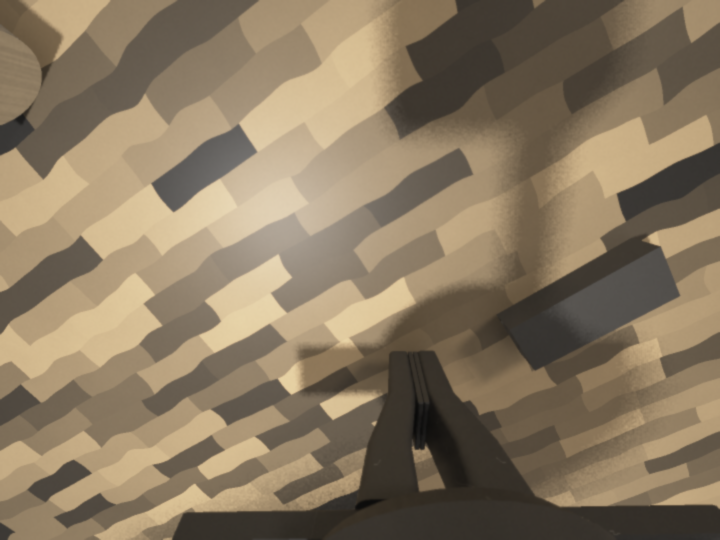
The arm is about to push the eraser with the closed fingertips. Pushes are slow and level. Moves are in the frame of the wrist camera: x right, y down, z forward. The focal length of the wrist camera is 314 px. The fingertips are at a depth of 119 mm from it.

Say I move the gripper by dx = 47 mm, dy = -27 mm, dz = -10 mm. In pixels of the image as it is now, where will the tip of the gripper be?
(550, 304)

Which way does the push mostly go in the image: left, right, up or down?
right

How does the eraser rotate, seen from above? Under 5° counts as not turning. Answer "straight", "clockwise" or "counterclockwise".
clockwise
